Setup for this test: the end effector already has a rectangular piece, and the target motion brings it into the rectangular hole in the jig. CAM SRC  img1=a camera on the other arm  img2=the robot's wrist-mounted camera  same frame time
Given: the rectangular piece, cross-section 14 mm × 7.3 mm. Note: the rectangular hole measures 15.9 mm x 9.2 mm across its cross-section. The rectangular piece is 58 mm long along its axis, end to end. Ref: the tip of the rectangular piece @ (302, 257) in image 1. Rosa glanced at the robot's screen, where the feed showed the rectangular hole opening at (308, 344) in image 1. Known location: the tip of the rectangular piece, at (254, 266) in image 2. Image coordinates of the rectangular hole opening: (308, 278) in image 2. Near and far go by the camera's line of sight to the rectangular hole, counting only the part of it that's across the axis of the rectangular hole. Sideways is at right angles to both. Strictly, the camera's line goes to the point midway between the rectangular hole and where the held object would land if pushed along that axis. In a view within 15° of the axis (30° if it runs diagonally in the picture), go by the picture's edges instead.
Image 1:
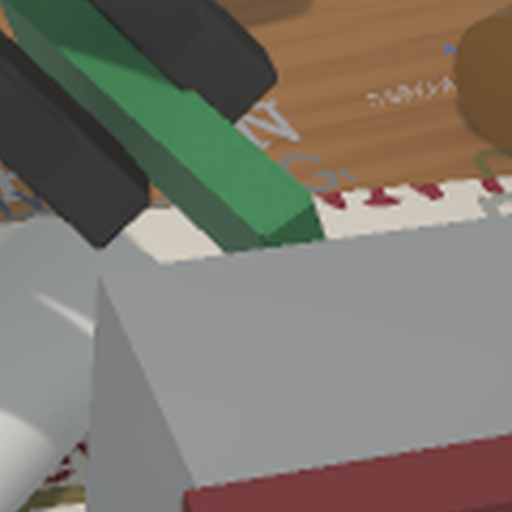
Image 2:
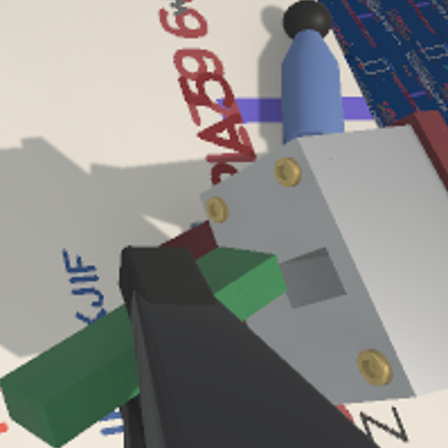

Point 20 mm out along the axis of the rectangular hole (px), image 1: (242, 231)
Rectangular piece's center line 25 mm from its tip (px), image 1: (173, 139)
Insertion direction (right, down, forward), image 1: [0.28, 0.47, -0.83]
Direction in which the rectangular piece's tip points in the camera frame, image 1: [0.54, 0.45, -0.71]
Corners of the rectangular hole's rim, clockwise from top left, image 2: (274, 265), (325, 246), (346, 294), (292, 309)
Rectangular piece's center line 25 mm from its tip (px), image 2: (166, 322)
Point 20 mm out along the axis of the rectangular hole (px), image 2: (229, 294)
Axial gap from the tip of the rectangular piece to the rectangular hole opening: 12.7 mm
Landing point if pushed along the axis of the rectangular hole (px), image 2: (303, 257)
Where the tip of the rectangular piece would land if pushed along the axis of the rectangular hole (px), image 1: (347, 330)

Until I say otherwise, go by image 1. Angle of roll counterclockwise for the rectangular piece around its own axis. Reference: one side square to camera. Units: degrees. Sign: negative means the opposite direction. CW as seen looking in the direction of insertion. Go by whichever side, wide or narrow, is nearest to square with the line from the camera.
18

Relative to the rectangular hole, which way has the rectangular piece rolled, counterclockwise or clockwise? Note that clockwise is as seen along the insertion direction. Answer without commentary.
Clockwise

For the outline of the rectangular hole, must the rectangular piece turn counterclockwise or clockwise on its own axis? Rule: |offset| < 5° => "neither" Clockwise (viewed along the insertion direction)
Counterclockwise

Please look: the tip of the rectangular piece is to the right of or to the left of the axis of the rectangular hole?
Right

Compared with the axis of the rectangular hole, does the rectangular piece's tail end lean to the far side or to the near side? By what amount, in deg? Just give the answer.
9° to the near side

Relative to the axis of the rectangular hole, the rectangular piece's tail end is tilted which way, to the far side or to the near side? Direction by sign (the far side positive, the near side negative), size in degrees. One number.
-9

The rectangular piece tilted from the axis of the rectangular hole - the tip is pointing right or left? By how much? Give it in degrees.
13° right

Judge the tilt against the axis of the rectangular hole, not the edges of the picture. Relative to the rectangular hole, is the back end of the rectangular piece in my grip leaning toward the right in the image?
No

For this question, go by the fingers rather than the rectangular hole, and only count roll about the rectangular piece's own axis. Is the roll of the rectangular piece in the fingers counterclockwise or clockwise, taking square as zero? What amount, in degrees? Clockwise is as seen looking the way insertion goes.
22° counterclockwise

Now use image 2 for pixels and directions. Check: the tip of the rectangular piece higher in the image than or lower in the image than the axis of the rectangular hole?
Higher
